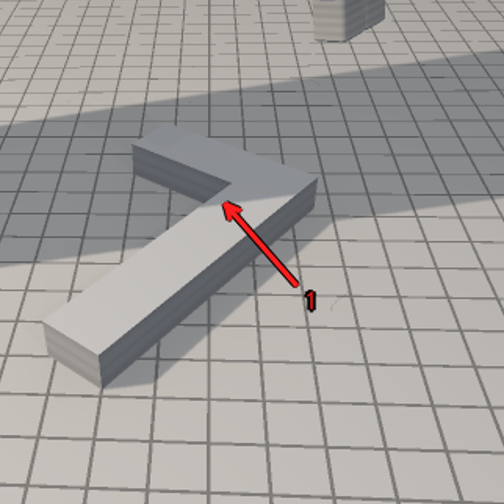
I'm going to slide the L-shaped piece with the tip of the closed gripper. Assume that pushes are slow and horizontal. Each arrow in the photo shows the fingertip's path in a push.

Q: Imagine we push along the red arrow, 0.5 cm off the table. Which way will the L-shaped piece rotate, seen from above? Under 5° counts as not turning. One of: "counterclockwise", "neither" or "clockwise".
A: counterclockwise
